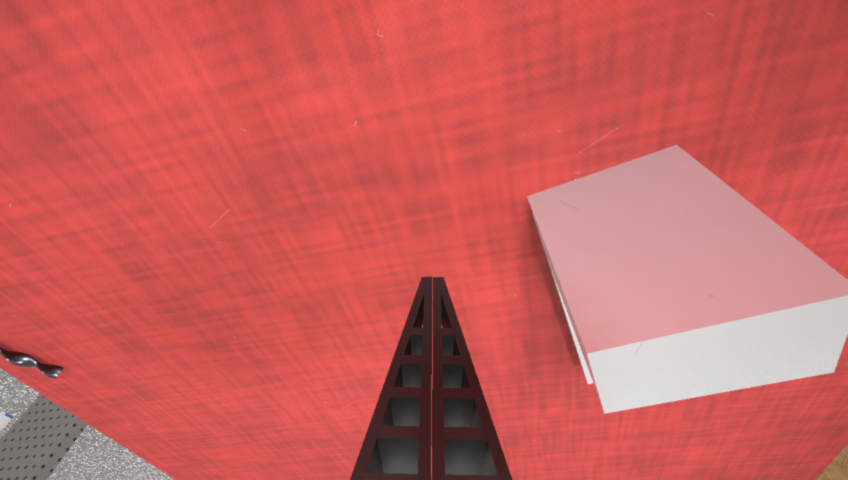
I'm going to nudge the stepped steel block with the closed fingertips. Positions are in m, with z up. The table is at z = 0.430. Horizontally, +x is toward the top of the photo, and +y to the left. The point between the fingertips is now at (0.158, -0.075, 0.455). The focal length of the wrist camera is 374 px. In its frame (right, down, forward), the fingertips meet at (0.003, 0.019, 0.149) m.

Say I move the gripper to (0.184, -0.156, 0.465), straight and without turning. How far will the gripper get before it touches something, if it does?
About 0.031 m

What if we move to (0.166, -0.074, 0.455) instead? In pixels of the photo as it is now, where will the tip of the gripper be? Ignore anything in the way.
(430, 273)

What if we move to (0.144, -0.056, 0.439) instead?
(391, 284)

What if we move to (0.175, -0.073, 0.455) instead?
(428, 253)
